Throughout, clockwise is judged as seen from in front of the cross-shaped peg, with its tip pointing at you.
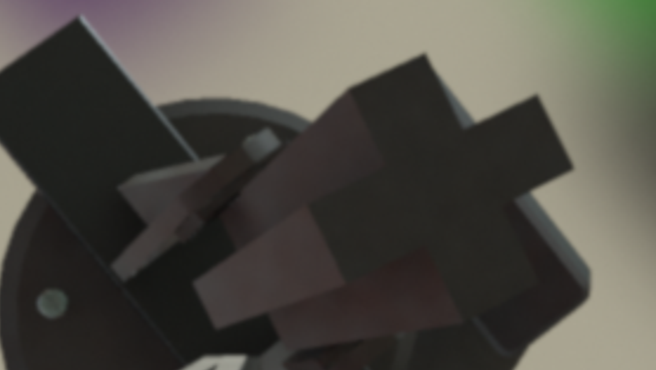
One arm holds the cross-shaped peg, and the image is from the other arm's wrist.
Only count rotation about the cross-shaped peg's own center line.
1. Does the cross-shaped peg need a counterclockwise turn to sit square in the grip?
yes

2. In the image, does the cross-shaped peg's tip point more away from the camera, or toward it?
toward
